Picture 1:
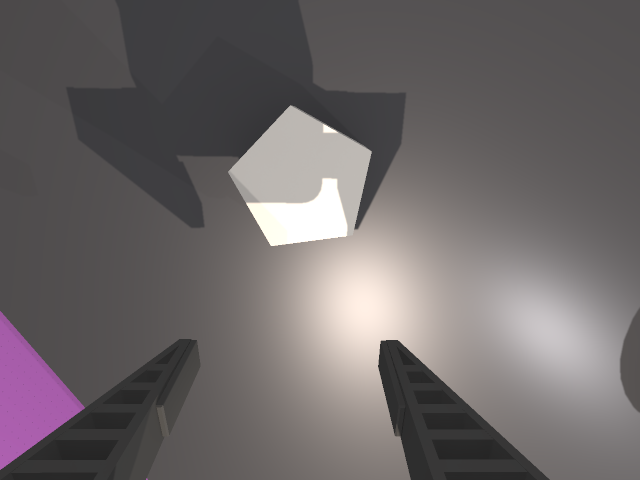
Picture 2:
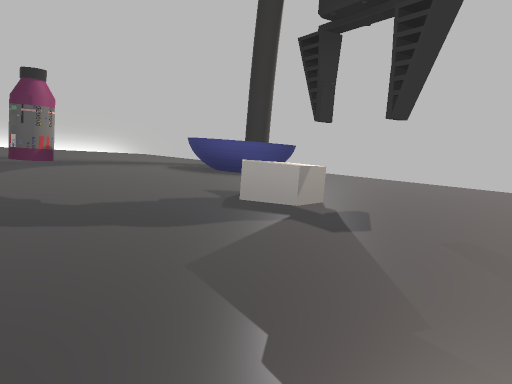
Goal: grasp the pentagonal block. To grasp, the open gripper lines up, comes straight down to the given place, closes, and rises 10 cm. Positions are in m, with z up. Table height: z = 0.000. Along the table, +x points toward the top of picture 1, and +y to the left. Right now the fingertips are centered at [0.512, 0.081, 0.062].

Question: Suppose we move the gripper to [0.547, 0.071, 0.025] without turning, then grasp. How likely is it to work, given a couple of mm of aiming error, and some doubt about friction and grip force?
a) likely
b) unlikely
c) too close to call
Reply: c

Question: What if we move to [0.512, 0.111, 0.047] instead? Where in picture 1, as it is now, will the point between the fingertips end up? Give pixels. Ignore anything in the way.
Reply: [224, 331]
